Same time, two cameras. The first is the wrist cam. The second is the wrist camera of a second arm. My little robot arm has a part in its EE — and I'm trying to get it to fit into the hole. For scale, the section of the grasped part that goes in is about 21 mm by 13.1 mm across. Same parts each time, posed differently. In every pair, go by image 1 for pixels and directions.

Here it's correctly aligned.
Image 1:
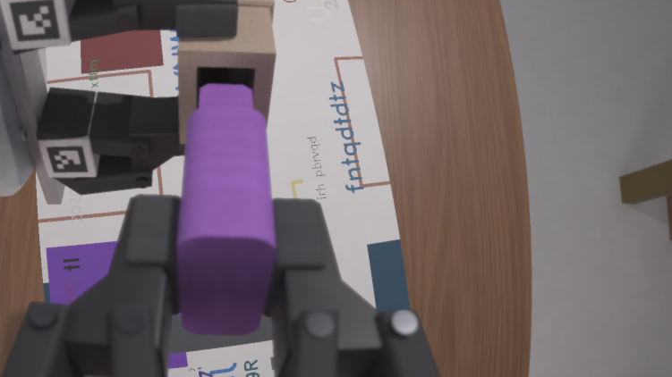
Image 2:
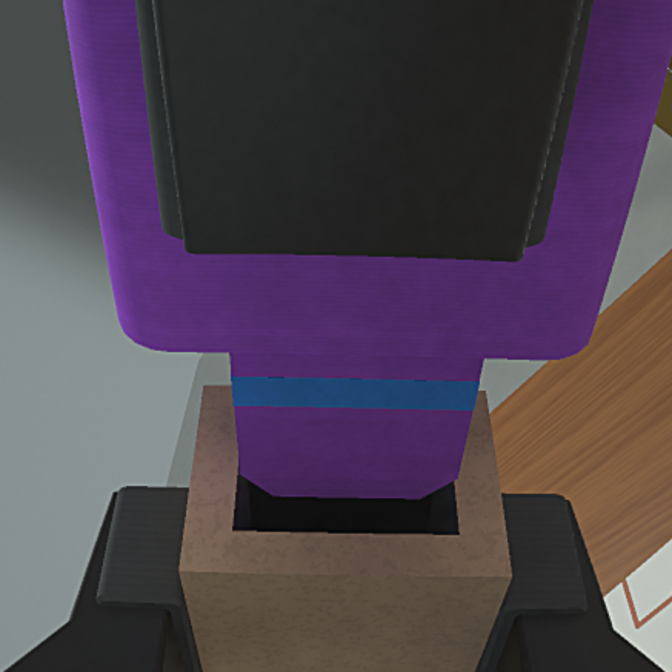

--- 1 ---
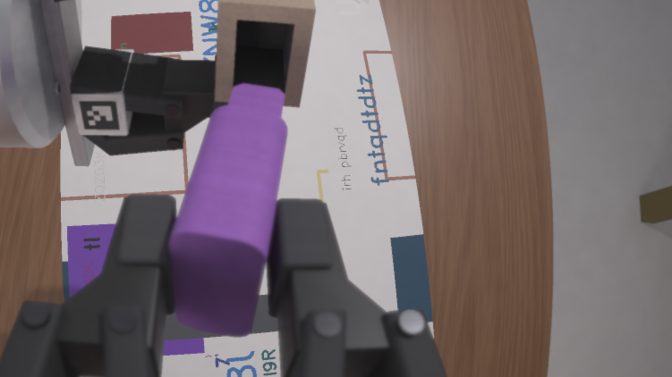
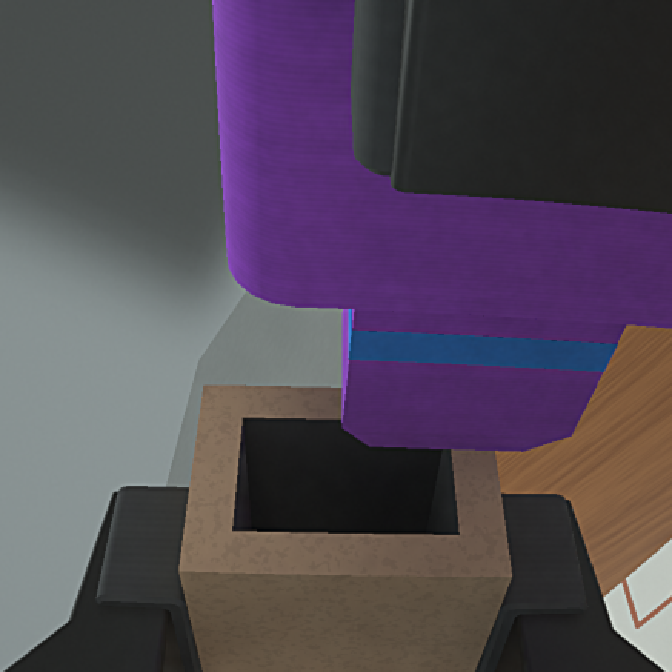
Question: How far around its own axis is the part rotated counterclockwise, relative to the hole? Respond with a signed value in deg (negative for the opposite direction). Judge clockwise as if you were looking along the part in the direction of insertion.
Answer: 0

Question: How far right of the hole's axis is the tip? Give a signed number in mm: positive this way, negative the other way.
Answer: -0.8

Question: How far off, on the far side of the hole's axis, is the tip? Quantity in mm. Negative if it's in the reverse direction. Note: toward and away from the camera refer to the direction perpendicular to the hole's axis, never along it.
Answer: 9.3
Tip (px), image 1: (259, 107)

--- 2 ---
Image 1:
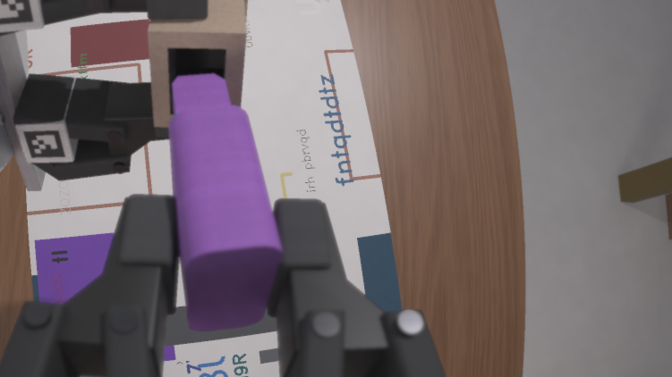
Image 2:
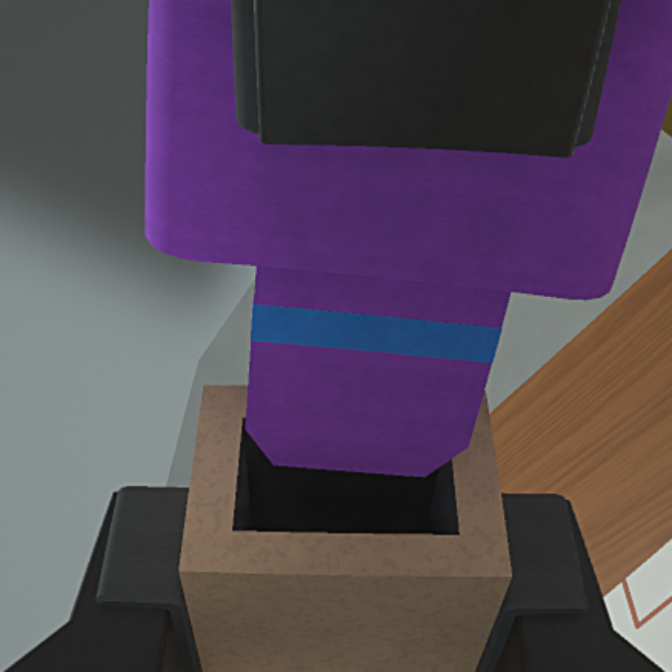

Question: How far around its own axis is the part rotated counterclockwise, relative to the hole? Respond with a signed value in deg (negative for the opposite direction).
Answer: 0

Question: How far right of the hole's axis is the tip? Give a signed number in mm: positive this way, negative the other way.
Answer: 0.0

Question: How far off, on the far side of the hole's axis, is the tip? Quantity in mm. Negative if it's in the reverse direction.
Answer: 0.1
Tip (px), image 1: (195, 96)

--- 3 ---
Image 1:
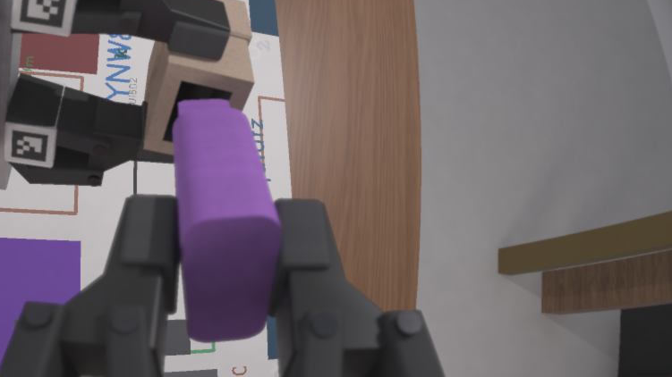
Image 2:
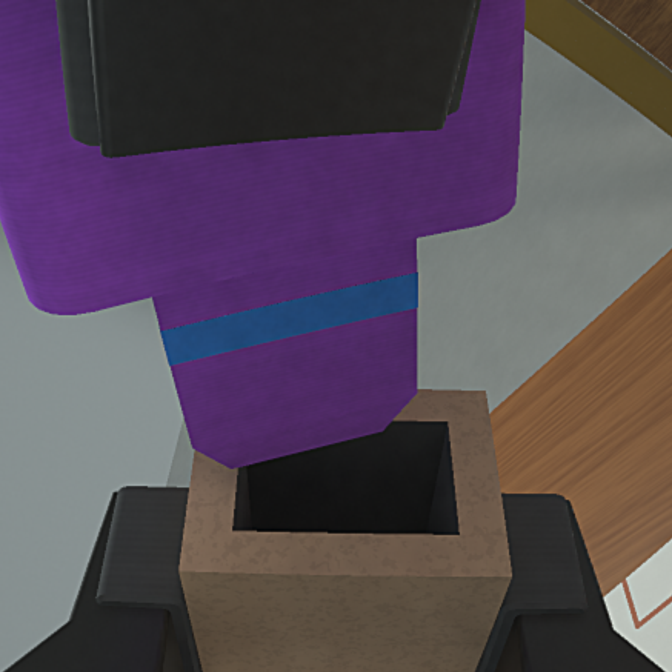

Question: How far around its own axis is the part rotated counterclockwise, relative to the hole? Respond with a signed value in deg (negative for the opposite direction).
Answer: 16

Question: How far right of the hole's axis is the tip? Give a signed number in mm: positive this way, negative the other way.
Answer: 1.4

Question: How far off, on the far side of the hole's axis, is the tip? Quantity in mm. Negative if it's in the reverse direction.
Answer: -5.1
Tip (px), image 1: (201, 122)

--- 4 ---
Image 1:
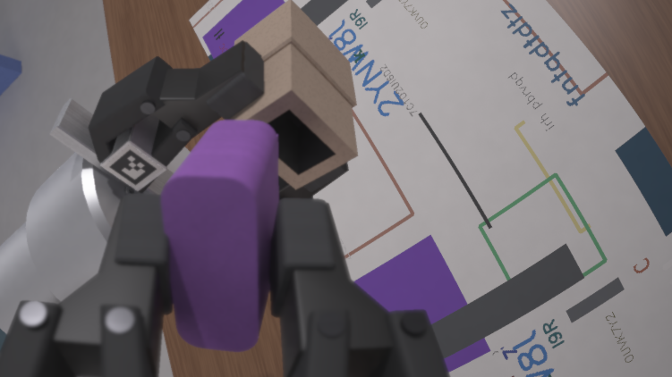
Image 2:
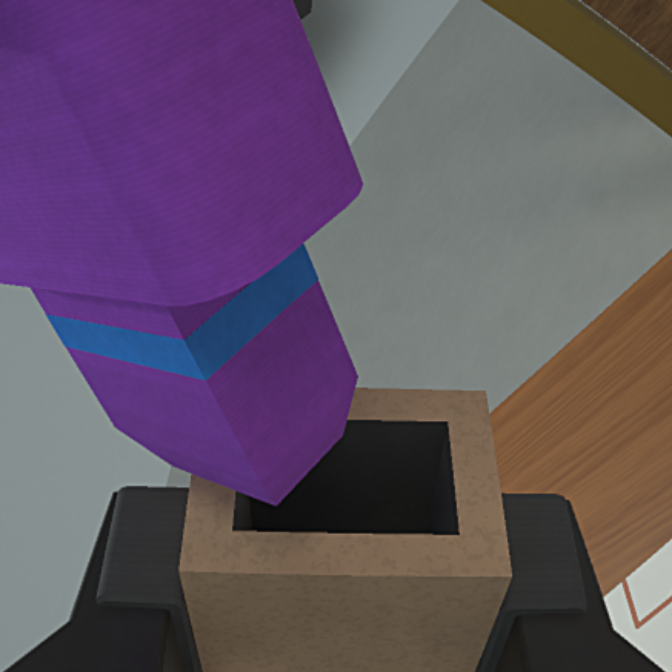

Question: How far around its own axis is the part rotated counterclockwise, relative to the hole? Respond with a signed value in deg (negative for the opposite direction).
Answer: -38

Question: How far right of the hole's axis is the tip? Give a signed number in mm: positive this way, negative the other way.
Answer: -10.6

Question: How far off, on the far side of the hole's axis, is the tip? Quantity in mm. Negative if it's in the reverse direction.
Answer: -2.6
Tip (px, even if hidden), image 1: (258, 161)

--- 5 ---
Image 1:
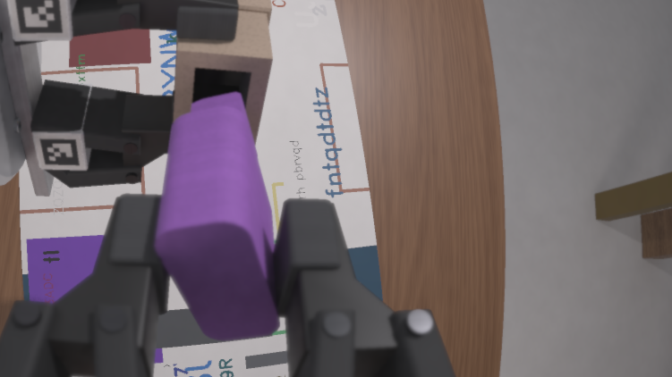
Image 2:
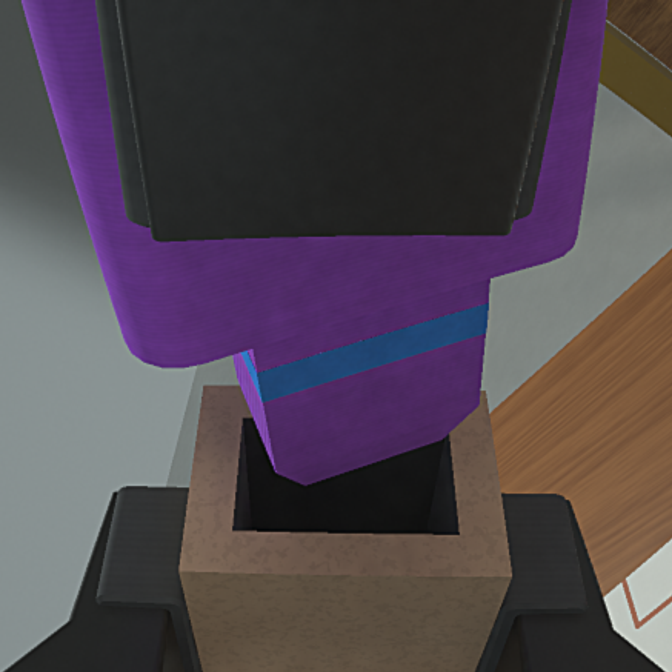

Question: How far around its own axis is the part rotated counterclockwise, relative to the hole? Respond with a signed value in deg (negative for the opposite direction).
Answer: 20

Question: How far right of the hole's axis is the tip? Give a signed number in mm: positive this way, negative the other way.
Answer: 2.0

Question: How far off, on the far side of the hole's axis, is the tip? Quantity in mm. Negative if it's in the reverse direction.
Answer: 1.3
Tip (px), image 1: (226, 117)
